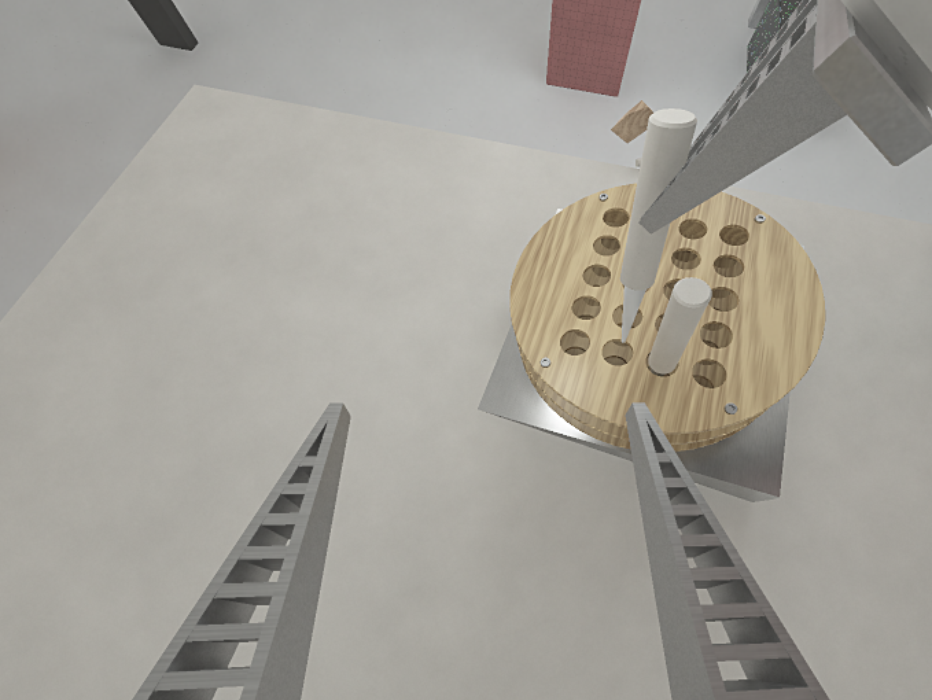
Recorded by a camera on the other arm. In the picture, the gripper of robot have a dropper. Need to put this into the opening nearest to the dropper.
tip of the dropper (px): x=623, y=341
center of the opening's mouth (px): x=617, y=352
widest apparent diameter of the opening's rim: 32 px
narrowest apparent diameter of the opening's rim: 27 px
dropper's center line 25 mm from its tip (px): x=631, y=304
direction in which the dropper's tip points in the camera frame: [0.04, 0.63, 0.78]
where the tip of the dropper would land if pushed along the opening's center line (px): x=619, y=357
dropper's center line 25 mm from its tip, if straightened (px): x=629, y=314
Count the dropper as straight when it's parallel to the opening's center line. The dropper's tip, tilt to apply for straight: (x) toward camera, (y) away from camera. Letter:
y
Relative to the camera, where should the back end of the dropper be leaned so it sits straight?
Toward the camera
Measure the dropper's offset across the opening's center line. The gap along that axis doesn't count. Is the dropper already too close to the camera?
Yes
